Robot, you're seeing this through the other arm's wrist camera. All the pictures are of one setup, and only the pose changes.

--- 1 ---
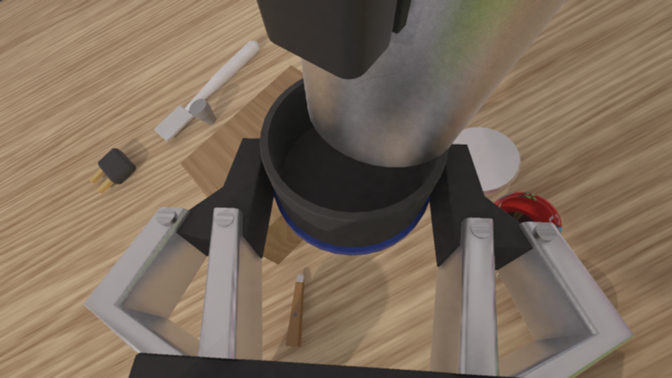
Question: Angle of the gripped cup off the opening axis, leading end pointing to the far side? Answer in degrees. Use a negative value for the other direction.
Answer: -8
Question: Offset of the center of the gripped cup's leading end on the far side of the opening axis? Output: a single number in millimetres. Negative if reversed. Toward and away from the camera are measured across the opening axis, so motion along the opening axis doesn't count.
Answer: +3.6
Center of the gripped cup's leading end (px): (383, 107)
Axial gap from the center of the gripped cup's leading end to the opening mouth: 6.7 mm

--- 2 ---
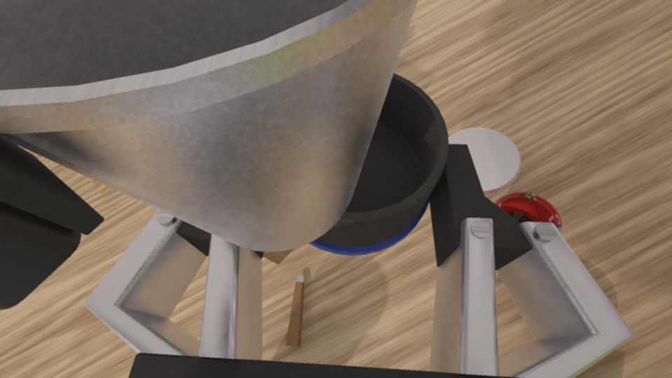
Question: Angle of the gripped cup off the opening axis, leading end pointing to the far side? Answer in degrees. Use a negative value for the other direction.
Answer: 0
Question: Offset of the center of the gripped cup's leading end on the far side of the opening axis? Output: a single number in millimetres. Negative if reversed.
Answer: -11.2
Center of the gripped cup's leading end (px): (277, 174)
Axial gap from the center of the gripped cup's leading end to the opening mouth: 2.7 mm

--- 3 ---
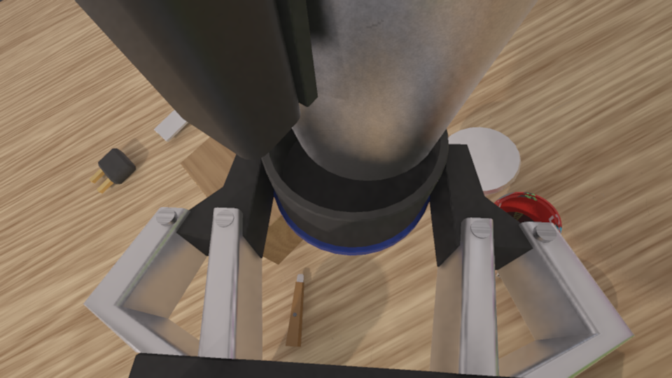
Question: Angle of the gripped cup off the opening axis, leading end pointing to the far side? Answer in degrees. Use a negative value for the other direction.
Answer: +3
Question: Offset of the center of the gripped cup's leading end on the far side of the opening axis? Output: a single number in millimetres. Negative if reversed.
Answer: +3.5
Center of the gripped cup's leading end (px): (366, 115)
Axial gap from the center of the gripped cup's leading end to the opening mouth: 3.1 mm

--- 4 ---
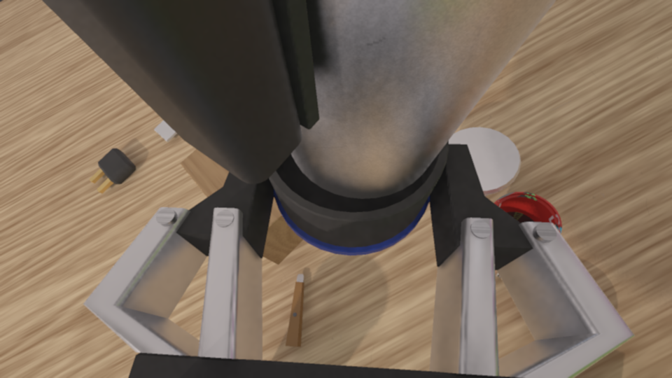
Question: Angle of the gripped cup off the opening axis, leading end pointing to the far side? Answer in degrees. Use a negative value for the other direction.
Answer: 0
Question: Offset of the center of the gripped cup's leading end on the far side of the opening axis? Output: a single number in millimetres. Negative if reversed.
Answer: -1.3
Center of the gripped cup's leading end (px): (361, 132)
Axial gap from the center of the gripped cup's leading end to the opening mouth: 2.0 mm

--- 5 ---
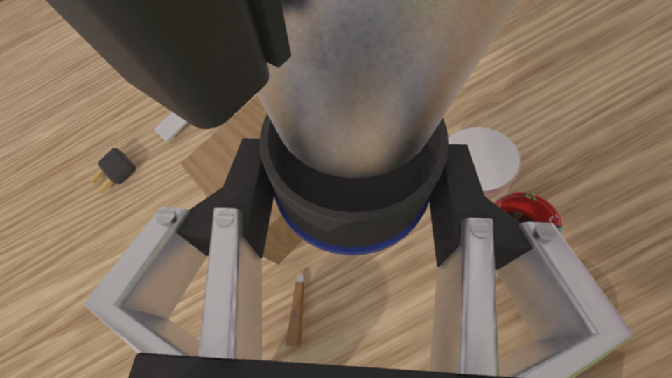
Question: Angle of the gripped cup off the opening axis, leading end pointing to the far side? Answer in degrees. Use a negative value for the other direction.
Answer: 0
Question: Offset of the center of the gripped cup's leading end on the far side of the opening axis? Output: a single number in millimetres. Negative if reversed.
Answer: 0.0
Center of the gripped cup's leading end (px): (354, 108)
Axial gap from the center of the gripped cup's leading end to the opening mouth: 9.8 mm

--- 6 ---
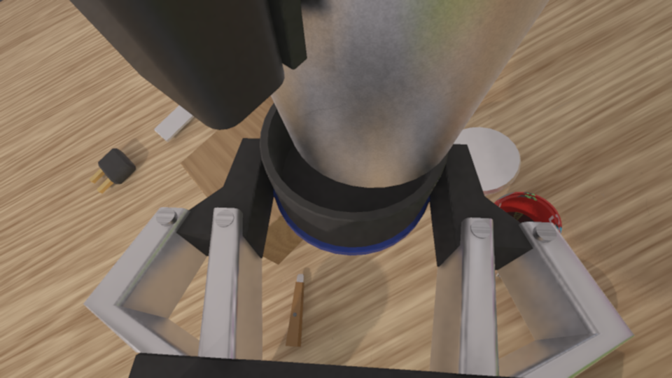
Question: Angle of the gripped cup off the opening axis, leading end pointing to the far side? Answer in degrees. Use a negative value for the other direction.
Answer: -3
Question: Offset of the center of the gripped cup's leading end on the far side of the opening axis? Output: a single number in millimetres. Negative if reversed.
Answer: -3.0
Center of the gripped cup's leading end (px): (371, 116)
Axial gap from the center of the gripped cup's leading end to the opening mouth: 10.6 mm
